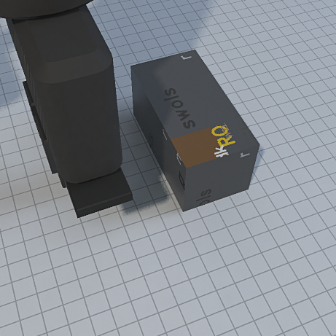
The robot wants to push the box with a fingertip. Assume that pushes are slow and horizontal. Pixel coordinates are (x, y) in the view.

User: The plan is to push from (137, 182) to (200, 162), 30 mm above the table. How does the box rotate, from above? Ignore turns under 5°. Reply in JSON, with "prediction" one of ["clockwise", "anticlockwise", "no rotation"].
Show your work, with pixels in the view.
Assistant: In the view, it goes mostly right.
The center of mass is at (189, 127). Projected to the push's height, it's at (190, 117).
The push's line passes below the center of mass.
Pushing right, below the center of mass, turns it counterclockwise.
Answer: {"prediction": "anticlockwise"}
